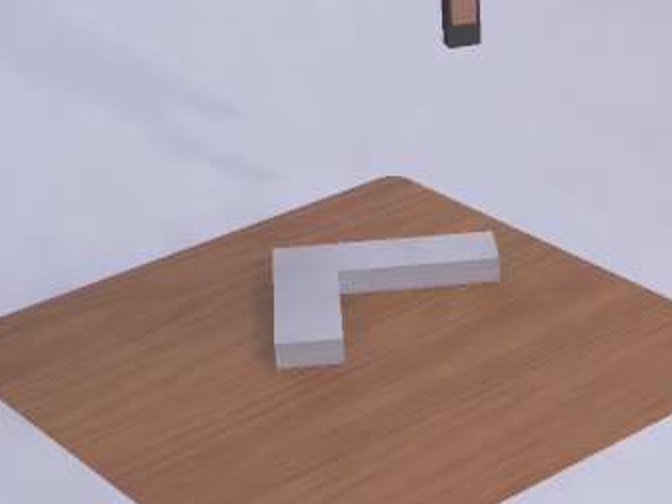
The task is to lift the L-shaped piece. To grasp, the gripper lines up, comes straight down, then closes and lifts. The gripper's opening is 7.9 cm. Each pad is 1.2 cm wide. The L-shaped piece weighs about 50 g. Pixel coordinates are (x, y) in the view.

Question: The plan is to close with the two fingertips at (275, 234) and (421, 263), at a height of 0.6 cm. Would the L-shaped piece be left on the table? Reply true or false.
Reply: true
